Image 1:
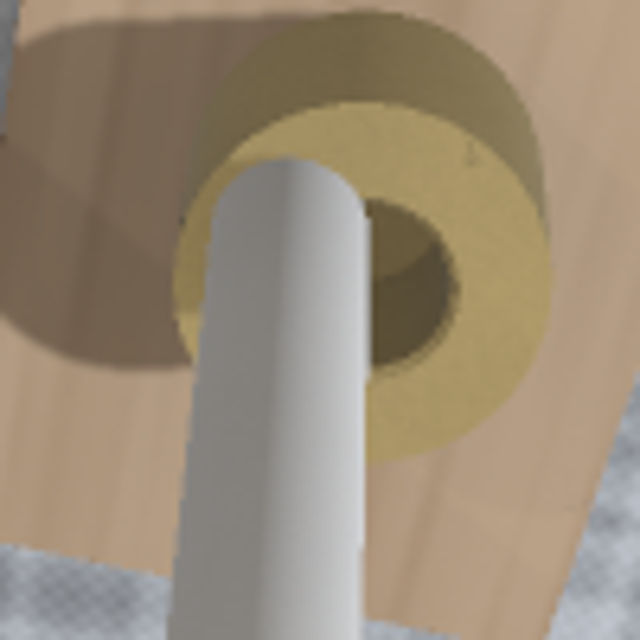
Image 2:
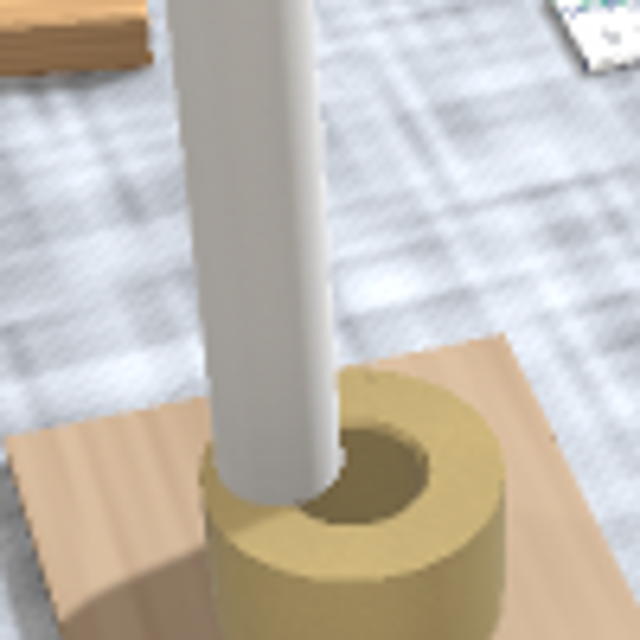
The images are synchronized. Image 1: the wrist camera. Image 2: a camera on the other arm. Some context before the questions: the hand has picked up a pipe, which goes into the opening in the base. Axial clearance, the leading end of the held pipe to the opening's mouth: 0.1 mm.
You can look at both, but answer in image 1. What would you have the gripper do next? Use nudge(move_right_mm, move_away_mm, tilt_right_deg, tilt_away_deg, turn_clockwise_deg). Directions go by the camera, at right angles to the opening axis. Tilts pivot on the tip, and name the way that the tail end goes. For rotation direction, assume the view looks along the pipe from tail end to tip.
nudge(5.5, 4.1, 0, 0, 0)
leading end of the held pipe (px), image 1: [290, 236]
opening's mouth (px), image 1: [362, 292]
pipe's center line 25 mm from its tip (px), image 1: [278, 408]
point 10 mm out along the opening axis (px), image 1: [361, 358]
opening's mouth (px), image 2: [352, 471]
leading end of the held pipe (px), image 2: [278, 461]
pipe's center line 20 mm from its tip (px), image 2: [264, 291]
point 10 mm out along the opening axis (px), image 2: [348, 388]
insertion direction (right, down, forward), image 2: [-0.03, 0.62, 0.78]
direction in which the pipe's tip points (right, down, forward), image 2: [-0.03, 0.62, 0.78]
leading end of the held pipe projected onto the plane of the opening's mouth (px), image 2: [279, 463]
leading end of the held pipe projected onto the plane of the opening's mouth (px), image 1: [290, 235]

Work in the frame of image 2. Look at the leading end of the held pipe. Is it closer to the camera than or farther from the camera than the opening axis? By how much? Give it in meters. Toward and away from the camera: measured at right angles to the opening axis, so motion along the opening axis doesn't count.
0.0016 m farther

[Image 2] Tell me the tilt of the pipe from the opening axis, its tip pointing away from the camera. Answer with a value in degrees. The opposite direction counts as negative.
0
